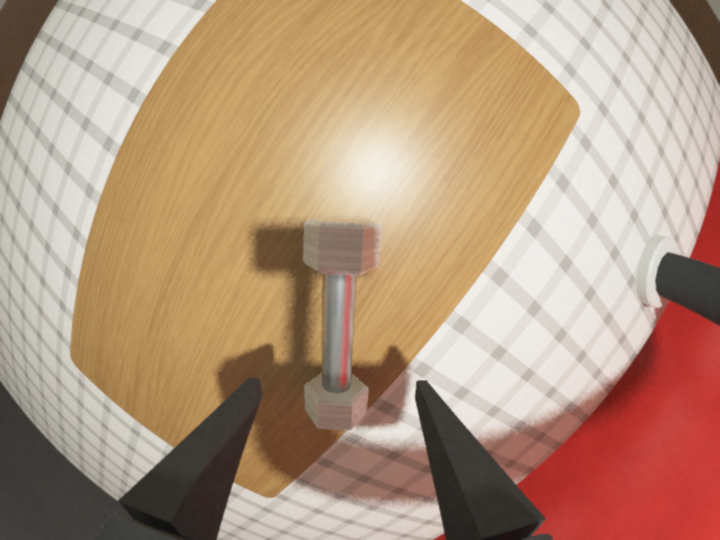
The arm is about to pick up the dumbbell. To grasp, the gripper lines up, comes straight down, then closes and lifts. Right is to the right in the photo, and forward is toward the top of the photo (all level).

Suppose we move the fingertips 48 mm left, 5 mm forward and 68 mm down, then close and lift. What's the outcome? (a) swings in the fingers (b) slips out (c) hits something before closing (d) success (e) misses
c

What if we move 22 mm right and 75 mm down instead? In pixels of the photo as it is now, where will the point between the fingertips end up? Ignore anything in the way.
[369, 333]

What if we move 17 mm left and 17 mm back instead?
[309, 411]
